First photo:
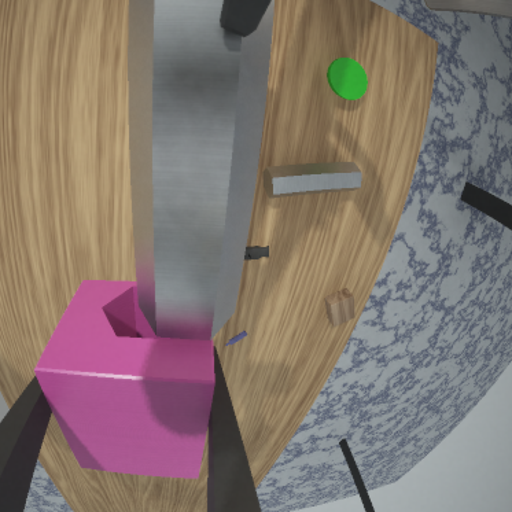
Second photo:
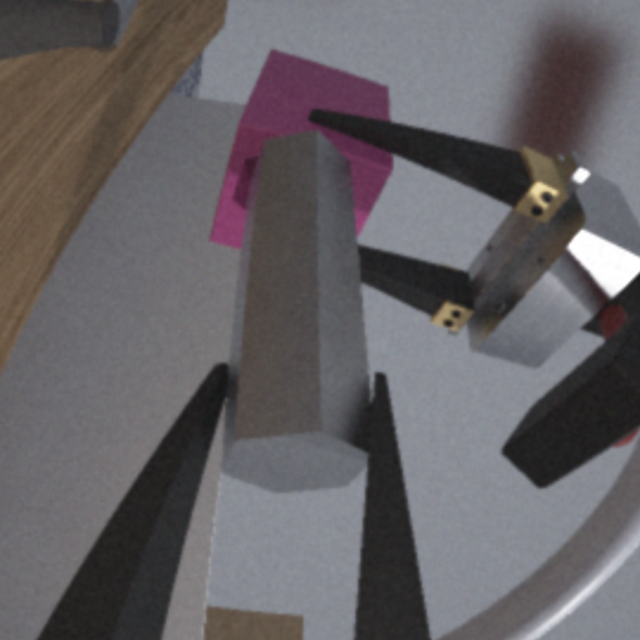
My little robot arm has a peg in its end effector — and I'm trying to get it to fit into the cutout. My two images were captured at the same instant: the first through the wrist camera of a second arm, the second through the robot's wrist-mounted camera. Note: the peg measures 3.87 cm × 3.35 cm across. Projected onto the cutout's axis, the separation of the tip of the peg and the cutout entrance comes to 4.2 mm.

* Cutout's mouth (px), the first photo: [150, 309]
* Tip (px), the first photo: [186, 308]
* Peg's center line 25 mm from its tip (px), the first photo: [189, 254]
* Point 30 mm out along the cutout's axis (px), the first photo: [147, 243]
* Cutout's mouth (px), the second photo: [280, 191]
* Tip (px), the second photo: [300, 170]
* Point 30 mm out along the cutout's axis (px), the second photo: [270, 240]
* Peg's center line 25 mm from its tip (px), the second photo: [298, 212]
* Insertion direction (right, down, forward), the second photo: [-0.01, -0.80, 0.60]
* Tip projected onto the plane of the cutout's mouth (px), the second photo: [301, 165]
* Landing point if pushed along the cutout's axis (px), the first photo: [186, 317]
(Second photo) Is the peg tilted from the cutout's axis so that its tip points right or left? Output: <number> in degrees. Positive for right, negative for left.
-4.6
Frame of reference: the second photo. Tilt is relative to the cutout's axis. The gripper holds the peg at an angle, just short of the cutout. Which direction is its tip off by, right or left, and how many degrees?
Left, 4.6 degrees
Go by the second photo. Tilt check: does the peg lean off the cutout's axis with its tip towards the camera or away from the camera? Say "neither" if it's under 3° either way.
neither
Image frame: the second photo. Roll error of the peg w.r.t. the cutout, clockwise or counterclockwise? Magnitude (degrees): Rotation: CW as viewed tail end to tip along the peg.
1.3° clockwise
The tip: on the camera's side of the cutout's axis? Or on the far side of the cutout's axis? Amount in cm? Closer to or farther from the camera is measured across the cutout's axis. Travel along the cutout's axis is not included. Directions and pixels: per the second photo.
1.5 cm to the camera's side
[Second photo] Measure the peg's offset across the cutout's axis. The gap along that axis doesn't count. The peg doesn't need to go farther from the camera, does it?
Yes, it does.
